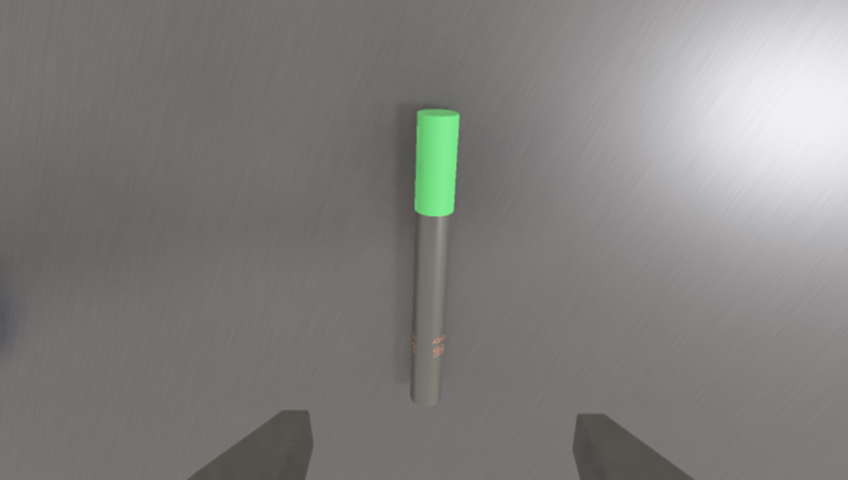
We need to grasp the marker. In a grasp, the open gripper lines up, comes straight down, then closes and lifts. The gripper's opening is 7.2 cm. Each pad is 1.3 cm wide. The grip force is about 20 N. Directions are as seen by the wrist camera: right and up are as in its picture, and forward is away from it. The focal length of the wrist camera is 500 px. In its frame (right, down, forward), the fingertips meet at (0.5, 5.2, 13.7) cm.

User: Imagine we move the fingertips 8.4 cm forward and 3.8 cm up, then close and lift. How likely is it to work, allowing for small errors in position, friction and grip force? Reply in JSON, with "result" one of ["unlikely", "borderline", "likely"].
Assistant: {"result": "borderline"}

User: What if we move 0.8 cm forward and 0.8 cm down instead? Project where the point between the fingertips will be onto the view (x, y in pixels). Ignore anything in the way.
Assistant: (440, 447)

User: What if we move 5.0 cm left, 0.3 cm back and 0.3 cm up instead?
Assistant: (257, 422)

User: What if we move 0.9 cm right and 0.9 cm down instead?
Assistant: (473, 460)

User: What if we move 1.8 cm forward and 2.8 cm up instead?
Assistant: (439, 317)
